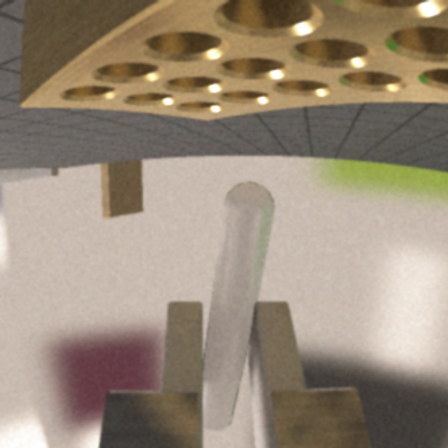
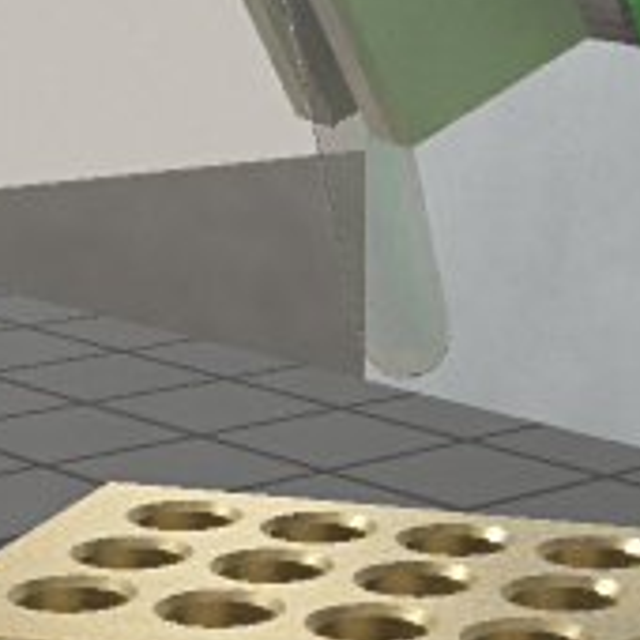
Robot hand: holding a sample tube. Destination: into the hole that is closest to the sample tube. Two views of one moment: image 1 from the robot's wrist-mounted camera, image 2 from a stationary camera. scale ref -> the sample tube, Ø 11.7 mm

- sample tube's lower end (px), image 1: (252, 182)
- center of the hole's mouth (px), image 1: (253, 69)
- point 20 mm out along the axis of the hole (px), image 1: (254, 153)
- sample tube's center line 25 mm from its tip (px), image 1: (237, 282)
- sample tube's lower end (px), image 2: (414, 376)
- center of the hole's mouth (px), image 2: (415, 578)
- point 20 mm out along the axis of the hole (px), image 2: (416, 429)
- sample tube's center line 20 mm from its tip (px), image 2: (381, 219)
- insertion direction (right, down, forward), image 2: [-0.02, 0.93, 0.37]
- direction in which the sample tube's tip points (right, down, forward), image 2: [0.20, 0.91, 0.35]
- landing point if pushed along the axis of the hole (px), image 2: (412, 578)
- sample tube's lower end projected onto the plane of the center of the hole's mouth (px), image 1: (251, 69)
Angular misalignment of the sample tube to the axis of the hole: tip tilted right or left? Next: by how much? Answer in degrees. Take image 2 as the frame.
13° right
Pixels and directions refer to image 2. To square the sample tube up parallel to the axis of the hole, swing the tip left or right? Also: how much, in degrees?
13° left
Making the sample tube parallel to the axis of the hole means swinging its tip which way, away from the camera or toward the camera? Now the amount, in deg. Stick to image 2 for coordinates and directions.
1° away
